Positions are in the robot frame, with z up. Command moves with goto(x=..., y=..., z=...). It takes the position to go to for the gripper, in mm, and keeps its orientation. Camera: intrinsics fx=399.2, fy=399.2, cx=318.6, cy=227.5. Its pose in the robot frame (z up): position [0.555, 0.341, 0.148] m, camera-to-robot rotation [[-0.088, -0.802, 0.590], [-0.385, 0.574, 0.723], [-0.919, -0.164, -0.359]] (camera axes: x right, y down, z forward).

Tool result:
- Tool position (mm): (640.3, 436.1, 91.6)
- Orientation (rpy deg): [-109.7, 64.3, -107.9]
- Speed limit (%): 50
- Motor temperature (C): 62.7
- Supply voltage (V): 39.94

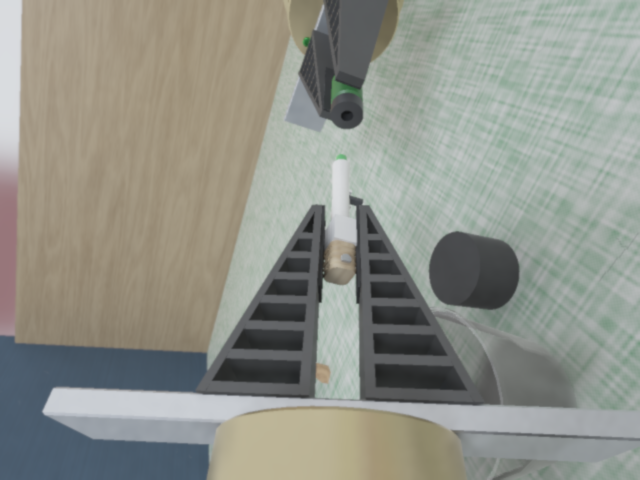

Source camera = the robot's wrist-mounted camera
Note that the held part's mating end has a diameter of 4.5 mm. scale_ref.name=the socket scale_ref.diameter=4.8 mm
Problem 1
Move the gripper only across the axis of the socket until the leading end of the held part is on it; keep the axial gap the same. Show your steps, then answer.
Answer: Now at (640.3, 436.1, 91.6)
Move by (0.7, -15.6, 5.0)
x: 640.3 + 0.7 = 641.0
y: 436.1 - 15.6 = 420.5
z: 91.6 + 5.0 = 96.6
So: goto(x=641.0, y=420.5, z=96.6)

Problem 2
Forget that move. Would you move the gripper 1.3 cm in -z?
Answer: goto(x=640.3, y=436.1, z=78.6)
